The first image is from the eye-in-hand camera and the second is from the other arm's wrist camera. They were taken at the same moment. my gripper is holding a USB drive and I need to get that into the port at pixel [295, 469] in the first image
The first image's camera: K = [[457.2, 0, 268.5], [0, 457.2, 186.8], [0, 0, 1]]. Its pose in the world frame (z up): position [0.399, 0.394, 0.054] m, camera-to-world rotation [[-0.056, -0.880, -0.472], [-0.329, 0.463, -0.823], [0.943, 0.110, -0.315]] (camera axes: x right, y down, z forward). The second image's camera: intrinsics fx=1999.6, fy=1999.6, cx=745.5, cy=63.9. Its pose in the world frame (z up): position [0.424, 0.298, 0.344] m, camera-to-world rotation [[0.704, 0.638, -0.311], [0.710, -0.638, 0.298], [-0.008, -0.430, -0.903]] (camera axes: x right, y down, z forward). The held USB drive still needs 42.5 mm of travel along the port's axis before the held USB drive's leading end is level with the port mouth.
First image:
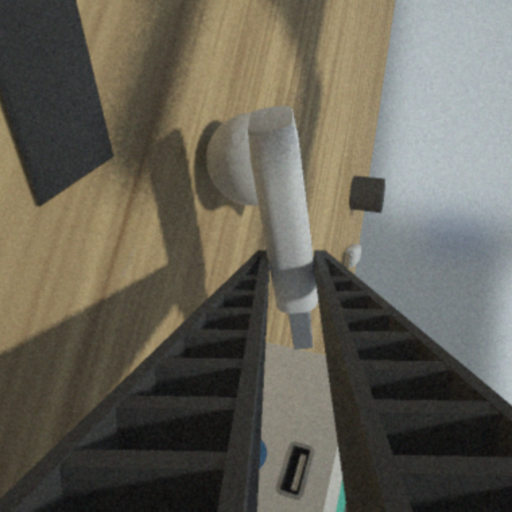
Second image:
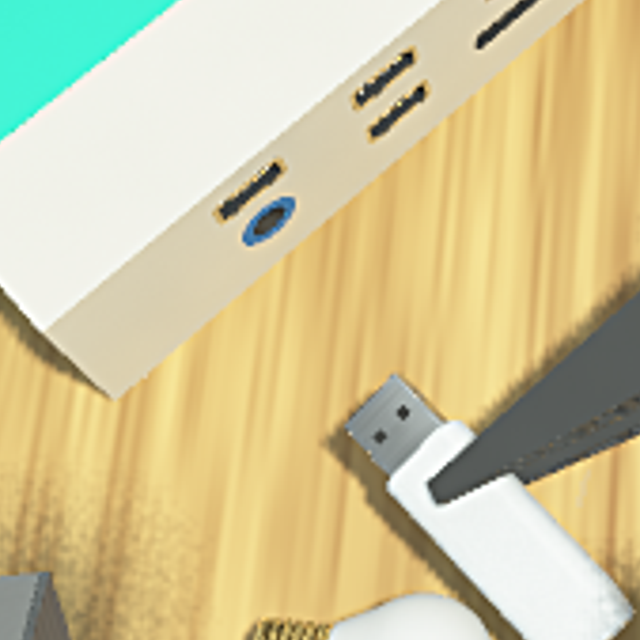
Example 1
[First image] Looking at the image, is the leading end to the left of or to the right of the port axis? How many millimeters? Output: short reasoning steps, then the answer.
Leading end at (302,330), port at (295,469)
Gap along the axis ≈ 42.5 mm
Pushed straight in, it lands at (305,439)
Its miss has a component of 11.1 px right
Scale that way ≈ 3.63 px/mm
Offset = 11.1 / 3.63 = 3.1 mm
Answer: 3.1 mm right

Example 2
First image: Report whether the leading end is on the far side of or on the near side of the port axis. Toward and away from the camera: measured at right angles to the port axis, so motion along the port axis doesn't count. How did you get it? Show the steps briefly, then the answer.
The first image: leading end at (302,330), port at (295,469)
The second image: leading end at (372,399), port at (250,190)
Let g be the gap along the axis, d the offset away from the first image's camera, and s the offset to the right in the first image
s ≈ 3.1 mm
In the first image it looks 28.3 mm out along the axis: 0.5 g + 0.87 d - 0.02 s = 28.3
In the second image it looks 37.8 mm out along the axis: 0.9 g + 0.1 d - 0.42 s = 37.8
Solving: g = 42.5 mm, d = 8.2 mm
Answer: far side

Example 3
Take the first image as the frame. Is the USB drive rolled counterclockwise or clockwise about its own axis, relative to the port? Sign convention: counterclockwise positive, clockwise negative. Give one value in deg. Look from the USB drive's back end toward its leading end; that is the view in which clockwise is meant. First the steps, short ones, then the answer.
Across its leading end, its midline runs from (293,331) to (311,329)
Matched to the port, that would run from (293,329) to (311,331)
So it's rolled about 18° counterclockwise
Answer: 18

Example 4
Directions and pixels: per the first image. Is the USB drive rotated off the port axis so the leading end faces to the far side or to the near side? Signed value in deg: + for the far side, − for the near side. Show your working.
Leading end at (302,330)
50 mm back along its center line: (273,136)
If it were straight, that would be at (296,136)
The difference has a component of 2.4 px to the far side
At about 1.98 px/mm, that's 2.4 / 1.98 = 1.2 mm
Its back end leans asin(1.2 / 50) = 1° that way, so its leading end points to the near side
Answer: -1

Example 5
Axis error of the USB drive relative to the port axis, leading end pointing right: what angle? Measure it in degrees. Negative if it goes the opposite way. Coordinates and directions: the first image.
5

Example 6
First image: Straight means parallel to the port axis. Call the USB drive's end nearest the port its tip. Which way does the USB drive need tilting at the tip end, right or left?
Left
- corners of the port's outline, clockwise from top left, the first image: (293,444), (310,450), (298,496), (279,489)
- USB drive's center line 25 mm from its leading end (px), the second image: (477,511)
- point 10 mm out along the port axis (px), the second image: (287,230)
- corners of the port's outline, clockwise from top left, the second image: (217,209), (276,160), (282,172), (224,220)
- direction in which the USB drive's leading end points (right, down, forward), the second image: [-0.71, -0.67, 0.22]
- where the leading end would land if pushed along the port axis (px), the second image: (209,224)

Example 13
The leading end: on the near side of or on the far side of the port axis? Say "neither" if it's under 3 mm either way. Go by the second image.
neither

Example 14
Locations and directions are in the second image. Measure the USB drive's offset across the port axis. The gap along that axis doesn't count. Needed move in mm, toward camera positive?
-1.1 mm
